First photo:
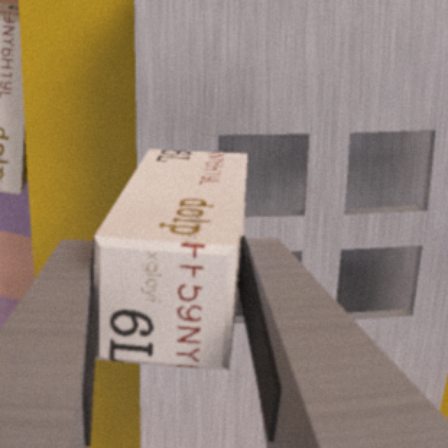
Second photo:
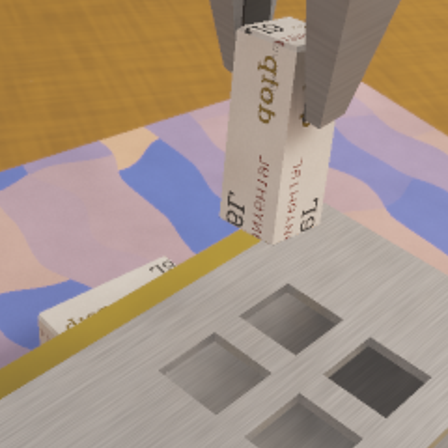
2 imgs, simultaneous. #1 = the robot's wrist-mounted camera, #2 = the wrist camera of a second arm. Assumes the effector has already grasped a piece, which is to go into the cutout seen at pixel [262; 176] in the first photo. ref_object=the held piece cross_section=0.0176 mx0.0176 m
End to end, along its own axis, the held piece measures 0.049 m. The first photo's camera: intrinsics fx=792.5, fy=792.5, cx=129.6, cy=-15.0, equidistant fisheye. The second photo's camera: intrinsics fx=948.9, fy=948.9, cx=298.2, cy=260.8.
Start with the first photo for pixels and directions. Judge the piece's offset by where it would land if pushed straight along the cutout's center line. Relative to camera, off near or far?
Near

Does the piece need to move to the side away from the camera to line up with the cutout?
Yes

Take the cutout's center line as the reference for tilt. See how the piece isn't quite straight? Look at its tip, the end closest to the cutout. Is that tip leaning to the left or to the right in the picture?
Right

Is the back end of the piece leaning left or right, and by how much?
Left, 5°

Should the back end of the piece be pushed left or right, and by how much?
Right, 5°

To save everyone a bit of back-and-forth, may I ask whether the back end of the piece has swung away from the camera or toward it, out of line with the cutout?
Toward

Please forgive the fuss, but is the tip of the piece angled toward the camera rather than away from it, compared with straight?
No

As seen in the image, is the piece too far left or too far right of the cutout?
Too far left

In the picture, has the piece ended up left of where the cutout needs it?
Yes
